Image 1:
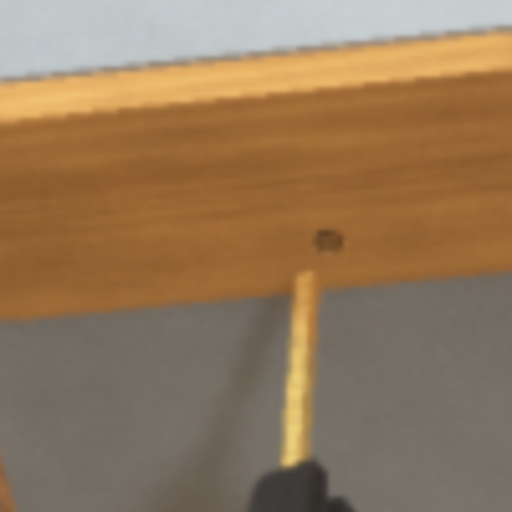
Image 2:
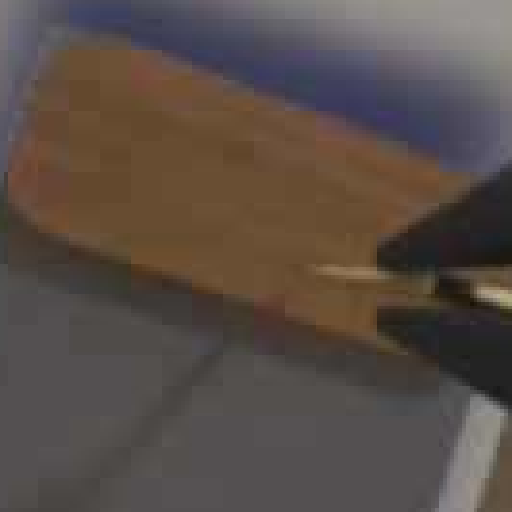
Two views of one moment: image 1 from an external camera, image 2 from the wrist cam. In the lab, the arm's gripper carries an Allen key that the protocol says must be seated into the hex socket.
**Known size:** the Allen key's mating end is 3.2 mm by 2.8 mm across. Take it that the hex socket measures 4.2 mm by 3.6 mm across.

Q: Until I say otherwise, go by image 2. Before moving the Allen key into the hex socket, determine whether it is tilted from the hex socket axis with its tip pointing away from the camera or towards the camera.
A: away
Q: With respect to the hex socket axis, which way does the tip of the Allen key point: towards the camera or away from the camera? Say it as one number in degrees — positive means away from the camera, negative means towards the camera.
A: 3
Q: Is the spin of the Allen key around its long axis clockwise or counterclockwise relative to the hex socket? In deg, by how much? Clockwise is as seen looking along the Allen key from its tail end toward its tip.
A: Hard to tell from this view: probably between 27 degrees clockwise and 18 degrees counterclockwise. A closer look or another angle would help.
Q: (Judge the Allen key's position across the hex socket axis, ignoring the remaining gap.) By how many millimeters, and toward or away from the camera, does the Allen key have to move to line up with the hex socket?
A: 2.8 mm away from the camera.
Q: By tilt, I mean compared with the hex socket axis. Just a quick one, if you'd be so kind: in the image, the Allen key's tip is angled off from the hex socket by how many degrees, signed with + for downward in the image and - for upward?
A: -2°
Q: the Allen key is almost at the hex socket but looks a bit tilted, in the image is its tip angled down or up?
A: its tip is angled up.
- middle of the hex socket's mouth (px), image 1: (328, 242)
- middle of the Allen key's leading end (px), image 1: (307, 280)
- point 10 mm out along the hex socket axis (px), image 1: (326, 295)
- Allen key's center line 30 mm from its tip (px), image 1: (295, 459)
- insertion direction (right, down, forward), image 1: [-0.02, -0.68, 0.73]
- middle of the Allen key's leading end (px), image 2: (314, 275)
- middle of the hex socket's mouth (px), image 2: (320, 275)
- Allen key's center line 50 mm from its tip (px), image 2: (440, 287)
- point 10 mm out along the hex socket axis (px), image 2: (342, 274)
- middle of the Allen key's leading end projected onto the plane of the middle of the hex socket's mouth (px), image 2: (303, 276)
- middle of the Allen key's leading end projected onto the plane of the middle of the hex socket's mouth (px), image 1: (308, 251)
